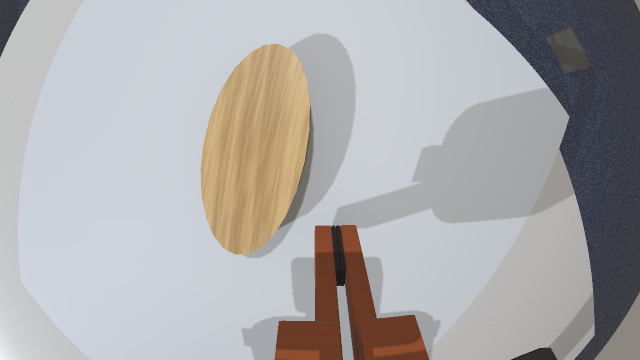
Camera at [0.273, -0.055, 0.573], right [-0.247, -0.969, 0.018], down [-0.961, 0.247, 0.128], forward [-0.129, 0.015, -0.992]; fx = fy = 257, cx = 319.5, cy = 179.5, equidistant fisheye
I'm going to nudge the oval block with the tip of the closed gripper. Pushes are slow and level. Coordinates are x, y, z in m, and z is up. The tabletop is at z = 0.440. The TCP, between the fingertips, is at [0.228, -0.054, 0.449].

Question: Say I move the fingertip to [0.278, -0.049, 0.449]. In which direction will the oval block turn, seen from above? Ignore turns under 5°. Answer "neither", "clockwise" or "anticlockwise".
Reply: anticlockwise

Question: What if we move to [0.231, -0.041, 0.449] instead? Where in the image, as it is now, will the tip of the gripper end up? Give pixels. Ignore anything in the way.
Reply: [308, 233]

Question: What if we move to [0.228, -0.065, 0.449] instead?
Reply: [356, 228]
